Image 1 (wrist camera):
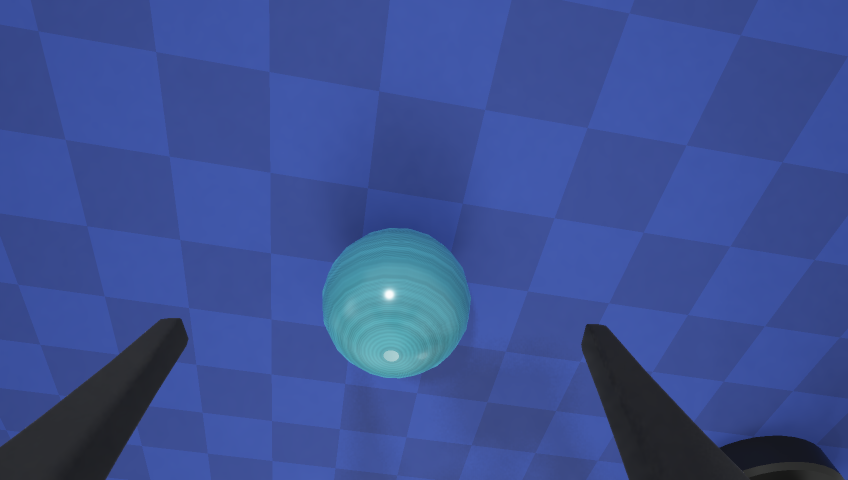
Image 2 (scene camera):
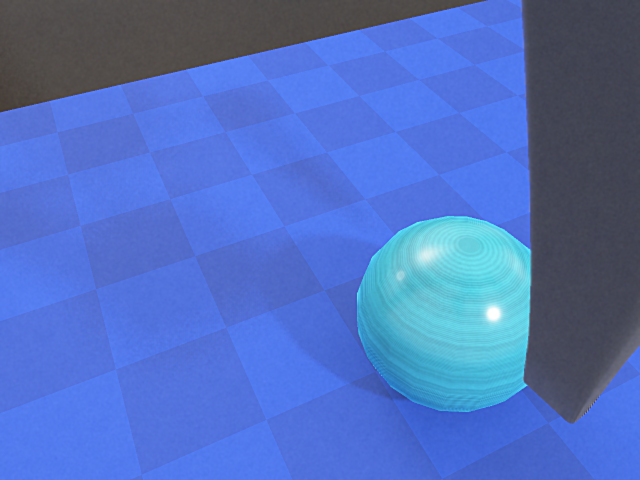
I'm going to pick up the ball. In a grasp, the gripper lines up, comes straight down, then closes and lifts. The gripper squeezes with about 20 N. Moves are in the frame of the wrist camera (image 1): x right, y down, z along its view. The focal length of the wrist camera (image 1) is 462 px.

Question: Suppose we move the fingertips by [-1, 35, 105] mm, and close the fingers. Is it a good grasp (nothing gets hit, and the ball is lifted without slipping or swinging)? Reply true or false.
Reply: false

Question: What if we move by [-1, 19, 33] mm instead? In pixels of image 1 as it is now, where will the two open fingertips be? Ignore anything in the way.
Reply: [240, 373] and [540, 377]
